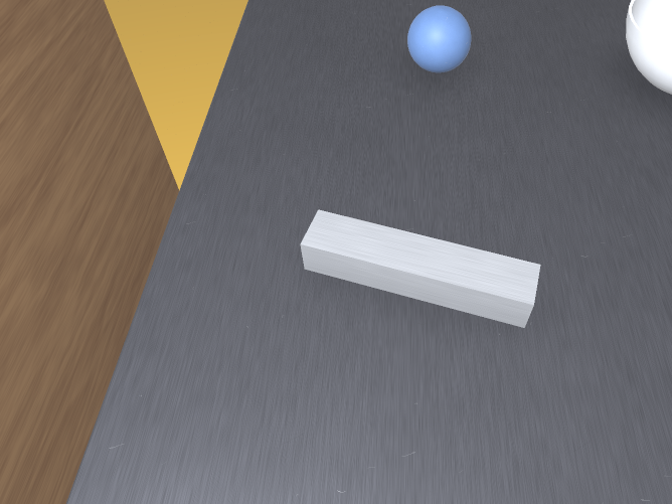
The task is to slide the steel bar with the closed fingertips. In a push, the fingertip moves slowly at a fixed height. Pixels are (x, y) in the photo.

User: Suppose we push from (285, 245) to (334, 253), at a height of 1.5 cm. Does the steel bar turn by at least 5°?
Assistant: No

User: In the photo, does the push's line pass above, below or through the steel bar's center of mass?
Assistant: Through it

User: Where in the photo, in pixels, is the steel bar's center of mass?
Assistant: (418, 266)
